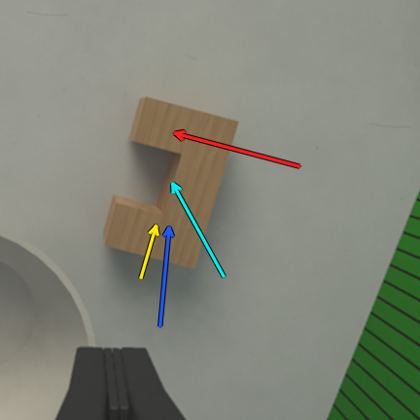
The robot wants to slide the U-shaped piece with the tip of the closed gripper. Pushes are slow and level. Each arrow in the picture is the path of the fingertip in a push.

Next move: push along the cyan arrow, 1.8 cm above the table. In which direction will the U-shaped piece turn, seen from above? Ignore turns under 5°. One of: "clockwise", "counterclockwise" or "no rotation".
clockwise
